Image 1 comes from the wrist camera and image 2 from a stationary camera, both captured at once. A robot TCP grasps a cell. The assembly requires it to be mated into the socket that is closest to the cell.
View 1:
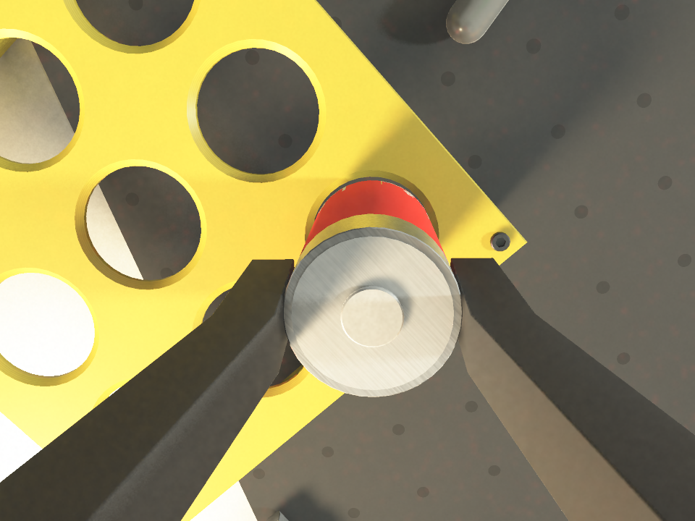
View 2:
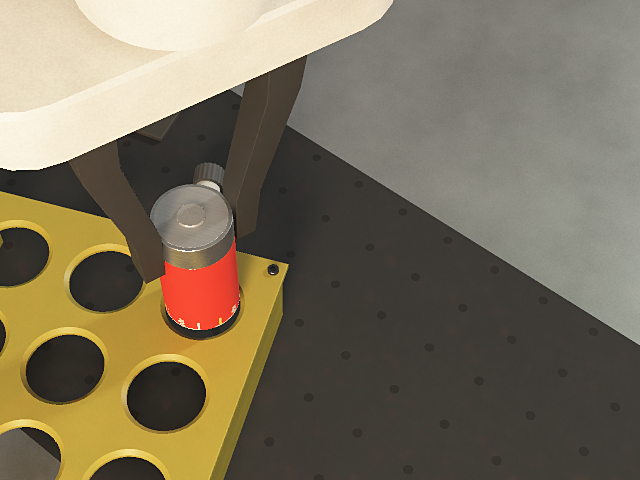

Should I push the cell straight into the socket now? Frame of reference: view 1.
Yes. It's lined up and straight, so guide it straight in.
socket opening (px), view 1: (371, 237)
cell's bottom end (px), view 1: (372, 240)
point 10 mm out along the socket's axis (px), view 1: (371, 245)
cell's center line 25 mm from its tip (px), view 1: (372, 264)
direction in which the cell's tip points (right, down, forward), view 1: [0.03, -0.26, 0.97]
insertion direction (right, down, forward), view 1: [0.03, -0.26, 0.96]
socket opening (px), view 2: (202, 303)
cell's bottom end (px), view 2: (202, 297)
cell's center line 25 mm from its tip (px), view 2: (197, 266)
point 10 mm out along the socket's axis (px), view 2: (201, 291)
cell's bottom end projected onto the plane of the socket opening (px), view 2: (202, 303)
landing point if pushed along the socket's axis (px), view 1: (372, 236)
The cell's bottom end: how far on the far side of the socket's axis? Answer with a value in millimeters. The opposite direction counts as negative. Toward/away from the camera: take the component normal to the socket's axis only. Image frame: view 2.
0
